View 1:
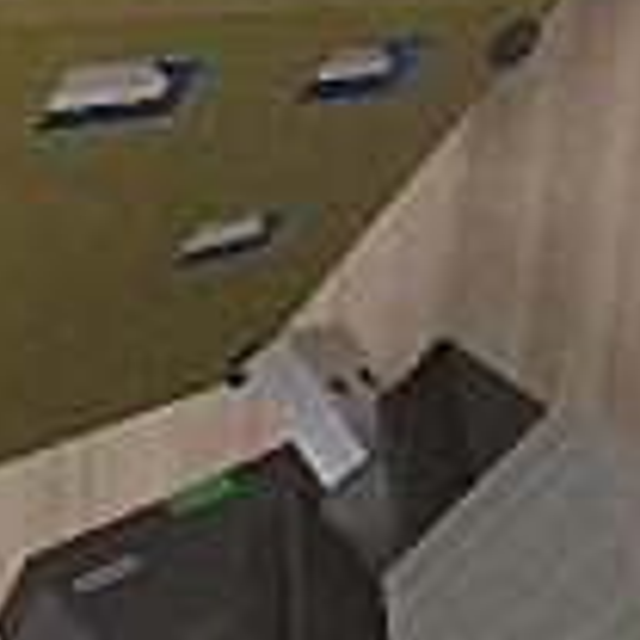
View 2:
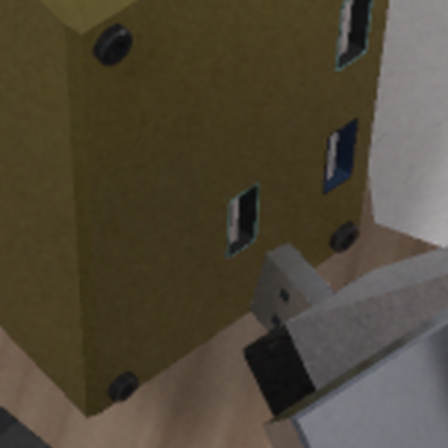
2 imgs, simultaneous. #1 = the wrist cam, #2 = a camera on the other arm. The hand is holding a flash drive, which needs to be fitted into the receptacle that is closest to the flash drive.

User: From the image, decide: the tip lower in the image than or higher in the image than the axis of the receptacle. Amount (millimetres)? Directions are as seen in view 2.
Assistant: lower, 3.0 mm
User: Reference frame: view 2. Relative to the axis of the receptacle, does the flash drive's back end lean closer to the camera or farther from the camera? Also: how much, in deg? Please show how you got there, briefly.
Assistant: Tip at (268, 276)
10 mm back along its center line: (310, 323)
If it were straight, that would be at (314, 321)
The difference has a component of 0.7 px closer to the camera
At about 2.9 px/mm, that's 0.7 / 2.9 = 0.2 mm
Its back end leans asin(0.2 / 10) = 1° that way, so its tip points farther from the camera
Answer: closer, 1°
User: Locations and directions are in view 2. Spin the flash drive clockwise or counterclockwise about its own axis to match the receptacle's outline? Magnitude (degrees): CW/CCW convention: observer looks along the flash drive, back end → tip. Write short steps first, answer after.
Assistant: Across its tip, its midline runs from (256, 281) to (280, 270)
Matched to the receptacle, that would run from (256, 283) to (281, 268)
So it's rolled about 12° clockwise
Answer: counterclockwise, 12°
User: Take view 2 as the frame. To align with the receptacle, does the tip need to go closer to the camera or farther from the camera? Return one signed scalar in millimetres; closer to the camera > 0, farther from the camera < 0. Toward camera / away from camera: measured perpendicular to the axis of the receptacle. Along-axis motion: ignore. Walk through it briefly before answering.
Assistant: View 2: tip at (268, 276), receptacle at (242, 221)
View 1: tip at (293, 342), receptacle at (236, 237)
Let g be the gap along the axis, d the offset away from view 2's camera, and s the offset downward in view 2
s ≈ 3.0 mm
In view 2 it looks 7.9 mm out along the axis: 0.89 g + 0.46 d = 7.9
In view 1 it looks -1.8 mm across the axis (right is positive): 0.89 d - 0.45 s = -1.8
Solving: g = 9.1 mm, d = -0.5 mm
Answer: -0.5
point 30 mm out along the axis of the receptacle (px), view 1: (473, 528)
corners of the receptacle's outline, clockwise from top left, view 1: (202, 227), (298, 205), (266, 246), (169, 271)
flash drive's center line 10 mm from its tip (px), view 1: (366, 442)
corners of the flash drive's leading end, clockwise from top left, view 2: (265, 251), (289, 241), (271, 299), (247, 310)
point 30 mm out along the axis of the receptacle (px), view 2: (380, 356)
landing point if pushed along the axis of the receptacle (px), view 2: (227, 235)
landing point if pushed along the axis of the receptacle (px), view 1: (225, 259)
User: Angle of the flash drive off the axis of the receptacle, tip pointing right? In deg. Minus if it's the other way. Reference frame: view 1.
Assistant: +3
